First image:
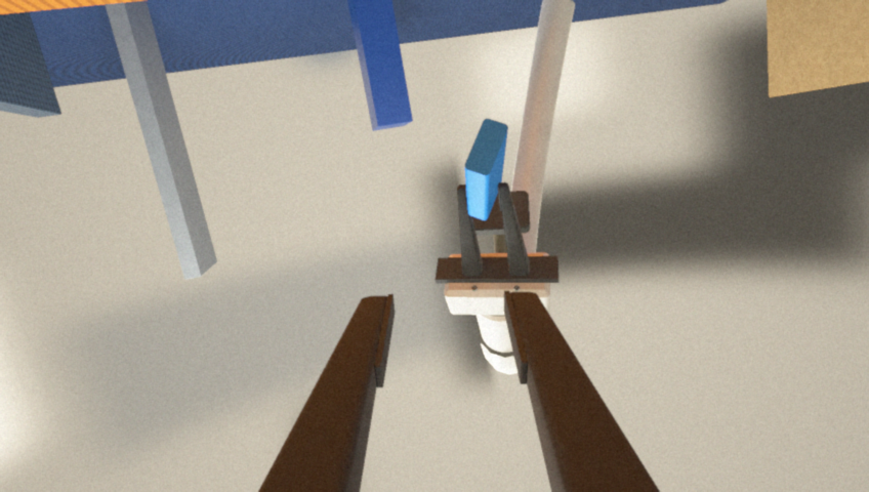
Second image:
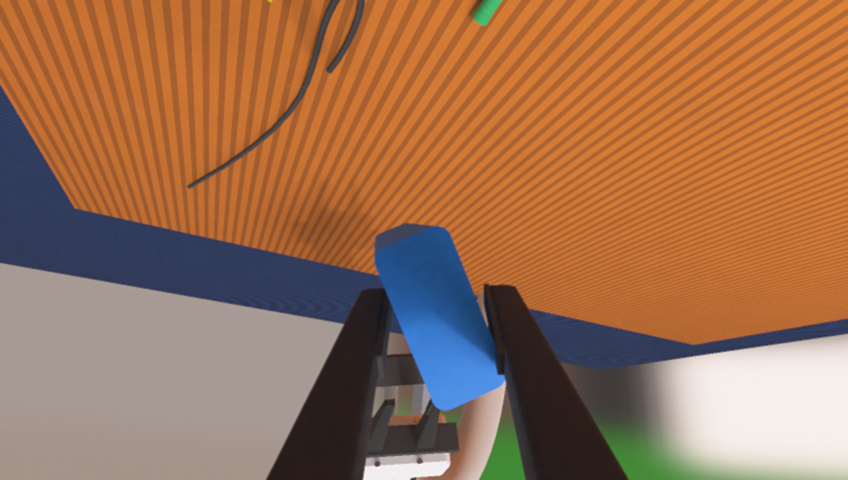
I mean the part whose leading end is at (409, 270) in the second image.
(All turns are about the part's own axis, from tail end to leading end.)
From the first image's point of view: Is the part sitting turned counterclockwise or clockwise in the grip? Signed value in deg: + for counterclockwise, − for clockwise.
-20
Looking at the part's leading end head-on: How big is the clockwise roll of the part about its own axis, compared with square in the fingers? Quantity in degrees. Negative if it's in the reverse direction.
20
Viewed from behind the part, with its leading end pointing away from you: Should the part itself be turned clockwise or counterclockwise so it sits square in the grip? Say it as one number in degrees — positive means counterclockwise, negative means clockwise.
-20
